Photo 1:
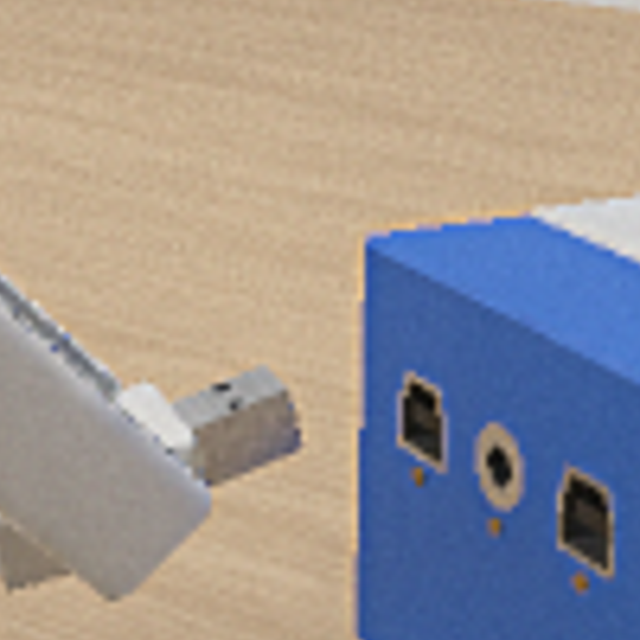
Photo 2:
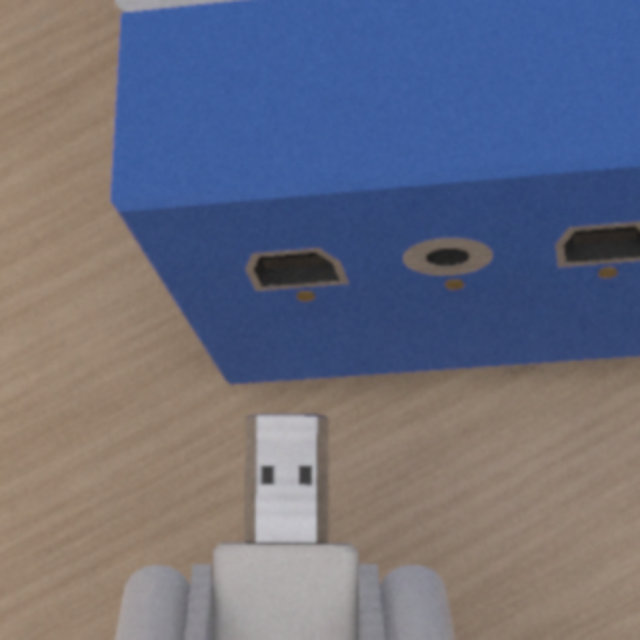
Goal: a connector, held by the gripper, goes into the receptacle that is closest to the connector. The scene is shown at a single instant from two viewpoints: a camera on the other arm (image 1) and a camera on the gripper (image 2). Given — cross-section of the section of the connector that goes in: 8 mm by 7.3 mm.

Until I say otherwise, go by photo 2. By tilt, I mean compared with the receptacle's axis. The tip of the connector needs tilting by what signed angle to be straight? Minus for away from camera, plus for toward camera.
-16.3°
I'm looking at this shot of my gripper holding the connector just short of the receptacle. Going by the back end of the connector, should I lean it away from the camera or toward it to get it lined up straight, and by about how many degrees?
Toward the camera, 16.3°
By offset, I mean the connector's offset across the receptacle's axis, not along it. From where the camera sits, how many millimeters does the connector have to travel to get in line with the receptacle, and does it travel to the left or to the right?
0.7 mm, to the right
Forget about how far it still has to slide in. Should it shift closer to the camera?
No
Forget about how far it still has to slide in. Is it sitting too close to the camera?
Yes
